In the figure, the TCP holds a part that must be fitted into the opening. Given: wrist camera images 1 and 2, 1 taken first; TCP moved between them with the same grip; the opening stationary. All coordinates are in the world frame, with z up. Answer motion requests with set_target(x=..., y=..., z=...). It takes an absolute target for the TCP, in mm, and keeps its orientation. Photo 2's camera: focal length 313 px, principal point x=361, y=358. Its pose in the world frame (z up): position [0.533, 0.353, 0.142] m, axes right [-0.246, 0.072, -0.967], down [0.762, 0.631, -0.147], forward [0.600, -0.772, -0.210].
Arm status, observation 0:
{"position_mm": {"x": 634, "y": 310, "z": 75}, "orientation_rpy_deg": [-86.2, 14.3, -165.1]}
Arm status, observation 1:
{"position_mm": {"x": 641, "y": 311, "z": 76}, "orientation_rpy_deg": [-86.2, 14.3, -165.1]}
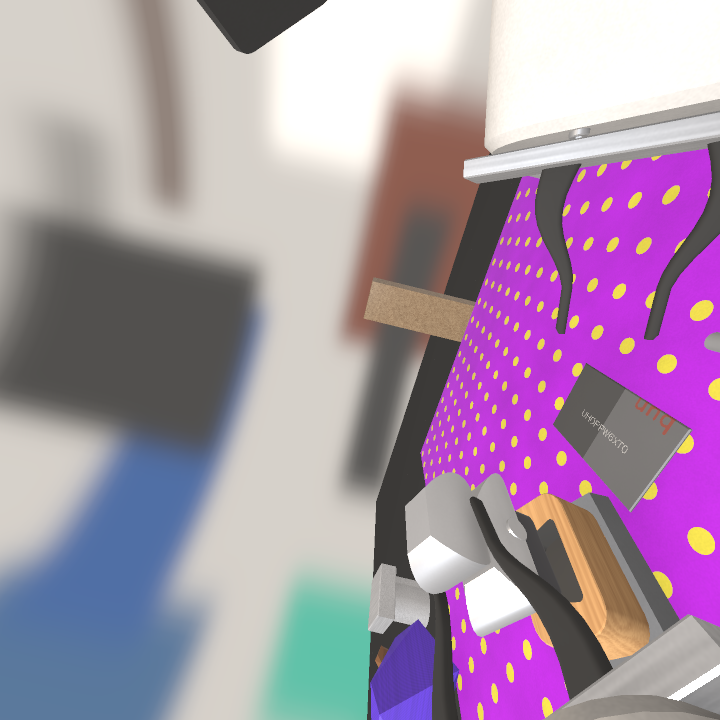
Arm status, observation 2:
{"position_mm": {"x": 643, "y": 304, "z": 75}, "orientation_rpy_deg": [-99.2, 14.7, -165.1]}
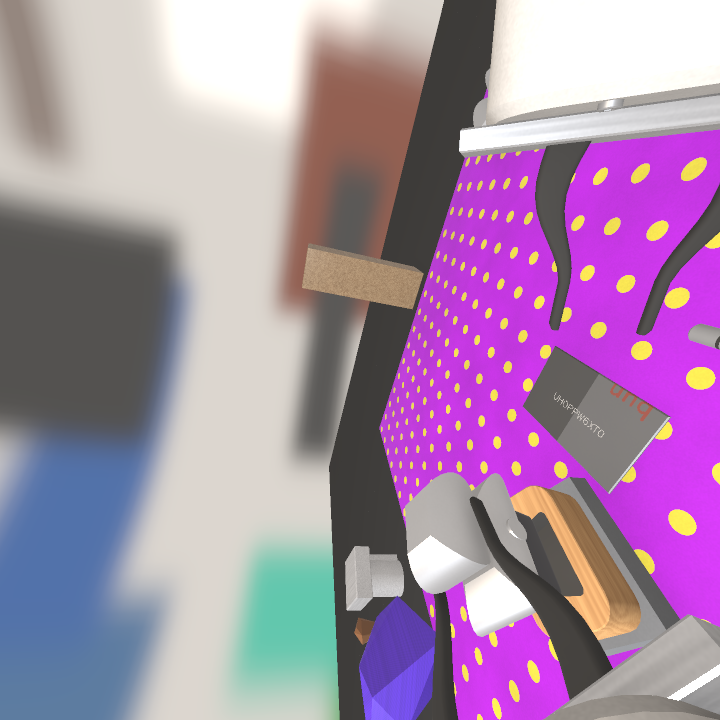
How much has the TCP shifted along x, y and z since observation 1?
{"x": 2, "y": -7, "z": -1}
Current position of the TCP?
{"x": 643, "y": 304, "z": 75}
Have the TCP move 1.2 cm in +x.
set_target(x=655, y=304, z=75)
